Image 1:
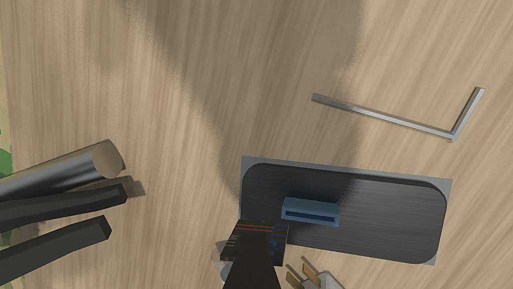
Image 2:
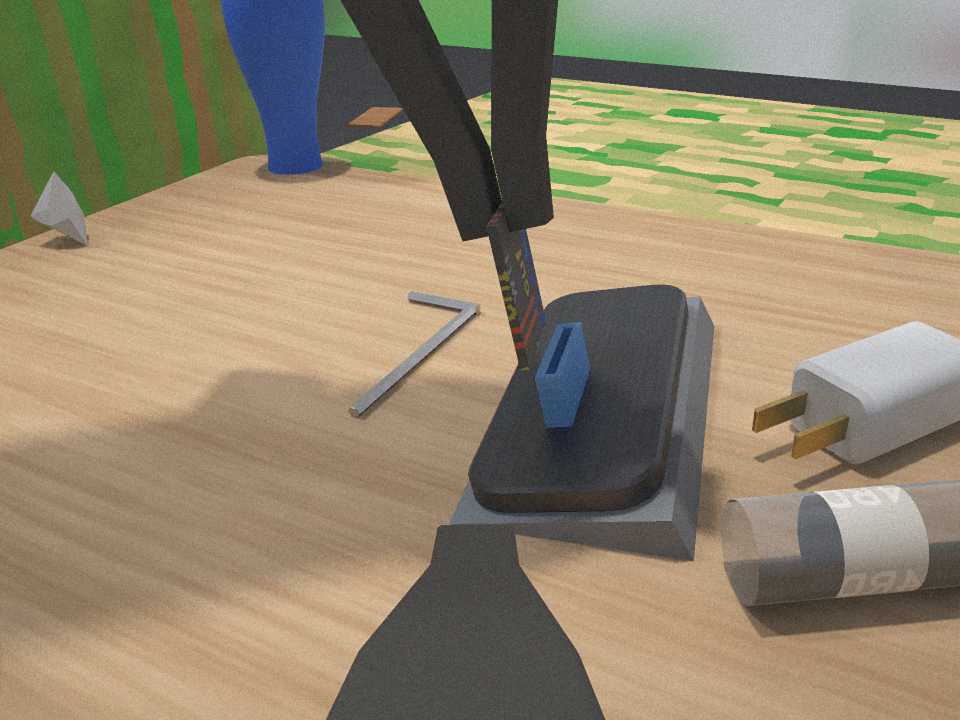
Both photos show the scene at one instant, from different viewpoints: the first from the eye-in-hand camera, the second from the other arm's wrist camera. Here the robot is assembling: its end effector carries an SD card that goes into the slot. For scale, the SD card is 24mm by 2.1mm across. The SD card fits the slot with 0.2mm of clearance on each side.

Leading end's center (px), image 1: (263, 223)
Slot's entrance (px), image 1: (309, 216)
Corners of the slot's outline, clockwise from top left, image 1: (285, 211), (334, 218), (334, 222), (285, 215)
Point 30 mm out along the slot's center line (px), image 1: (307, 248)
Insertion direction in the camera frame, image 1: [0.20, -0.21, 0.96]
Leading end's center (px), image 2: (533, 345)
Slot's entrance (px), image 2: (559, 348)
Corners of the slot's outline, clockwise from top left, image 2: (563, 326), (572, 326), (554, 372), (544, 373)
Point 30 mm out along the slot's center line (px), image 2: (535, 235)
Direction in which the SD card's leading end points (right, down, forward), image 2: [0.22, 0.88, 0.41]
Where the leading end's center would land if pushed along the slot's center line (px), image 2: (544, 392)
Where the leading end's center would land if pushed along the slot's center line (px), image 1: (267, 212)
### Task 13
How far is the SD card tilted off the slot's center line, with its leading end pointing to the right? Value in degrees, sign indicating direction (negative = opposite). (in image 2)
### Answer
0
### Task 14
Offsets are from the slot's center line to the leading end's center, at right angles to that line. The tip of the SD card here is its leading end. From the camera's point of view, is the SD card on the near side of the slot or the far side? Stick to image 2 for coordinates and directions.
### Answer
The near side.
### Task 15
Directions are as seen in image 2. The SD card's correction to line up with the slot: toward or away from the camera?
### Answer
Away
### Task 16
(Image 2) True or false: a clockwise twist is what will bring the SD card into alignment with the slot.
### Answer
True
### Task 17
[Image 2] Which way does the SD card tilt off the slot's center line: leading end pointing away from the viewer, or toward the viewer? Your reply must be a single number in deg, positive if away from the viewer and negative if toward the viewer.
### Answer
-1
